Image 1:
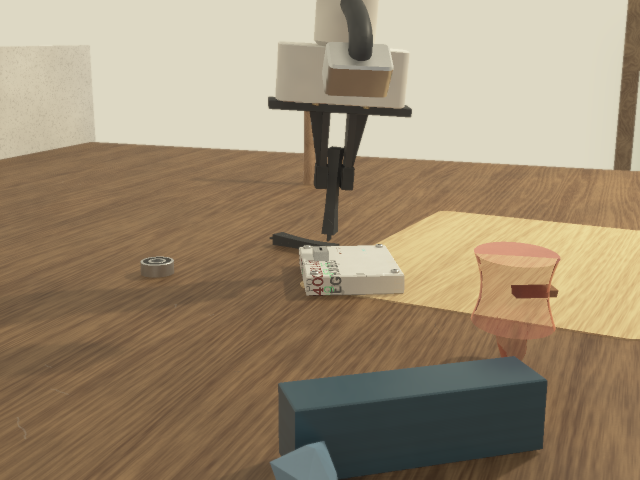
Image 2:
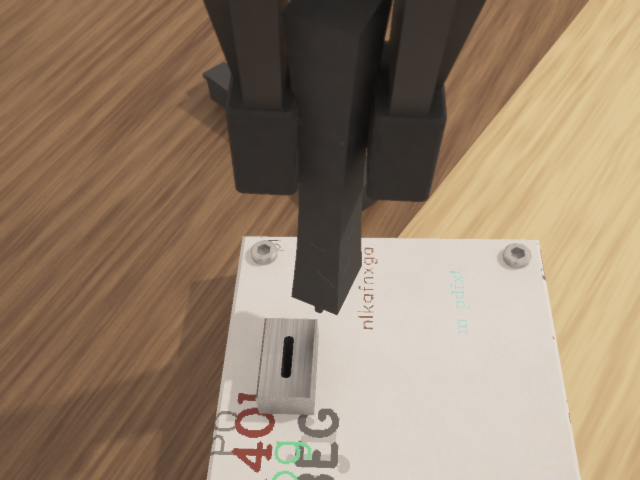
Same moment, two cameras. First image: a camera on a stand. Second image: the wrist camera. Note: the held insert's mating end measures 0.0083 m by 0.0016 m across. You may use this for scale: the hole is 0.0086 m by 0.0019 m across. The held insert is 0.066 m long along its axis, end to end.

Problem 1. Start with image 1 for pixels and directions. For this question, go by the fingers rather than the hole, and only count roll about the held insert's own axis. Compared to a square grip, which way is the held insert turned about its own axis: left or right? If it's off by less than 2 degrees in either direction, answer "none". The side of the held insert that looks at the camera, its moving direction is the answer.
Left
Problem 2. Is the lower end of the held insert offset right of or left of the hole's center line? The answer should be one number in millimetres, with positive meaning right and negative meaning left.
5.8
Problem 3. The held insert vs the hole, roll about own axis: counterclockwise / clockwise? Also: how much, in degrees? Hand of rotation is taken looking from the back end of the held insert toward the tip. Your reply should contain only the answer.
21 degrees clockwise
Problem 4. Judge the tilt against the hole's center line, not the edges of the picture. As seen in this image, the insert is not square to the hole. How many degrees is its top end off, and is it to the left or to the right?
4 degrees, to the right
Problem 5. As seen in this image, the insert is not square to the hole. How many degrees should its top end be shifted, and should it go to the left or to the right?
4 degrees, to the left
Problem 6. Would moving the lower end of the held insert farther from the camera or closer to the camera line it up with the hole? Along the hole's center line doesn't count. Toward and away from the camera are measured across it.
Closer
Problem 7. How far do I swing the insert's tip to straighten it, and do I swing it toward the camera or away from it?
2°, toward the camera
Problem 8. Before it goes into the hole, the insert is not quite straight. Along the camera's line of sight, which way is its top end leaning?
Toward the camera
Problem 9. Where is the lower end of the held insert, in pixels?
(329, 240)
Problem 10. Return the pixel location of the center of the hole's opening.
(320, 249)
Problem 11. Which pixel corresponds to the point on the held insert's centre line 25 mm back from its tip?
(331, 206)
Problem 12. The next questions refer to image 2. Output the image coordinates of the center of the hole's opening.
(287, 356)
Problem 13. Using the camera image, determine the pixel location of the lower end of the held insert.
(326, 296)
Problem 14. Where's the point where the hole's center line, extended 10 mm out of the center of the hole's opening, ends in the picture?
(282, 328)
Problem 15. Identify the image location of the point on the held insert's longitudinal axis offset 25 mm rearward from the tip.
(330, 216)
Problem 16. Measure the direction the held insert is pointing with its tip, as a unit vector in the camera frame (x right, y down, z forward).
[-0.02, 0.57, 0.82]
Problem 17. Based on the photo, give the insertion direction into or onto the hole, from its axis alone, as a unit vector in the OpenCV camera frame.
[0.05, 0.61, 0.79]
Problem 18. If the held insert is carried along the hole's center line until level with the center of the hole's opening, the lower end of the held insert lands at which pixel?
(327, 306)
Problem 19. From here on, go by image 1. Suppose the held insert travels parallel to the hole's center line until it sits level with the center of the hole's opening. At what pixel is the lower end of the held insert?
(329, 245)
